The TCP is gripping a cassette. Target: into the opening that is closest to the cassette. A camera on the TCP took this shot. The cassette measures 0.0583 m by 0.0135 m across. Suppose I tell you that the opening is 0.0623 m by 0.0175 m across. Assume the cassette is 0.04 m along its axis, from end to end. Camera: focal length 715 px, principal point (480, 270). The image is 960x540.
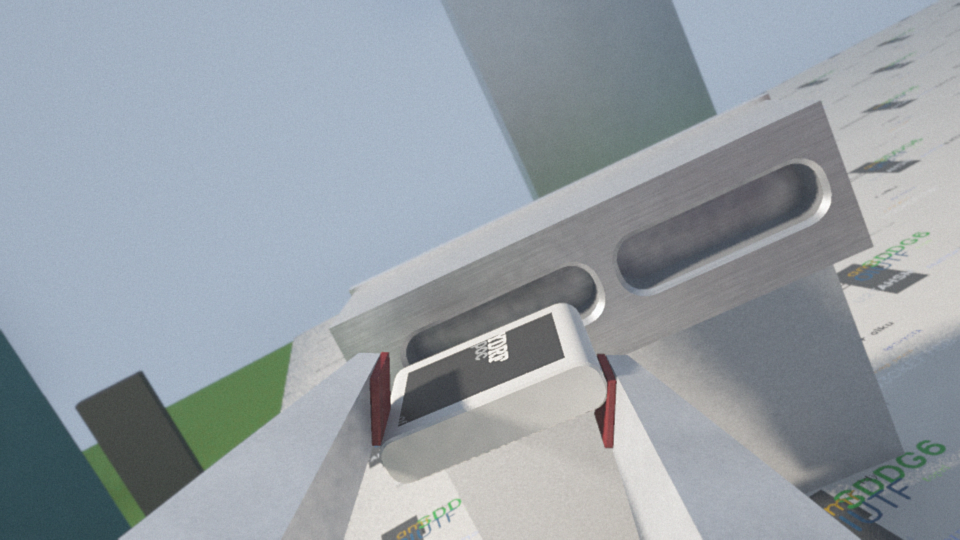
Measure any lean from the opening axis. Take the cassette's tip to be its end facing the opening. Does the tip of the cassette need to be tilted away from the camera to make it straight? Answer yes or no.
yes

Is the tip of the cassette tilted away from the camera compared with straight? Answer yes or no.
no

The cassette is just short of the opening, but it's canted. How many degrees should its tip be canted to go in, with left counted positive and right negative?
-1.8°

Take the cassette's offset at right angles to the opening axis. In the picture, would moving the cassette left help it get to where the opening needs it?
No

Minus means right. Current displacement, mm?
4 mm

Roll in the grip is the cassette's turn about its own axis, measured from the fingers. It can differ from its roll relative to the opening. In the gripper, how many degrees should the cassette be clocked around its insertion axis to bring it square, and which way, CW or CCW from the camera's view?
24.4° CW

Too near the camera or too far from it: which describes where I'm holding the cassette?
Too far from it.

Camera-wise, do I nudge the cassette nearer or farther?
nearer

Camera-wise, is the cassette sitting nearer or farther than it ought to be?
farther
